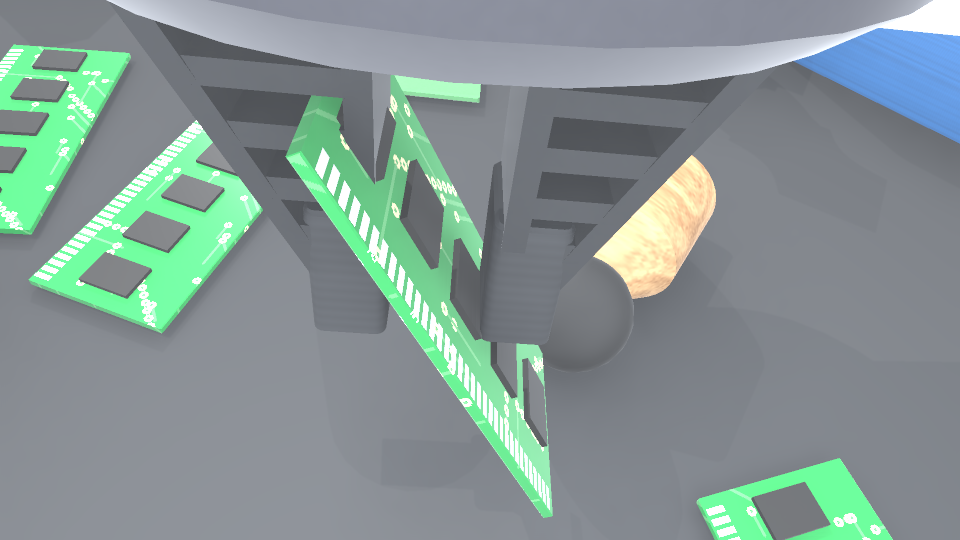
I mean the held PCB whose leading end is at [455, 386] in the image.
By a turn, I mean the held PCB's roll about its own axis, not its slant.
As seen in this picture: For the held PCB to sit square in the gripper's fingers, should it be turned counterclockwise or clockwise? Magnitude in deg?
clockwise, 28°
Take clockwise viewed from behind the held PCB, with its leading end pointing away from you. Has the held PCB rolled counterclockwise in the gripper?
no
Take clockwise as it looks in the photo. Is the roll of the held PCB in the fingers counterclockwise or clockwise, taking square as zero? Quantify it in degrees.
counterclockwise, 28°
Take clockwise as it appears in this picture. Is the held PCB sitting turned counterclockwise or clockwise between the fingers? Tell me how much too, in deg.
counterclockwise, 28°
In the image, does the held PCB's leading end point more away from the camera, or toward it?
toward
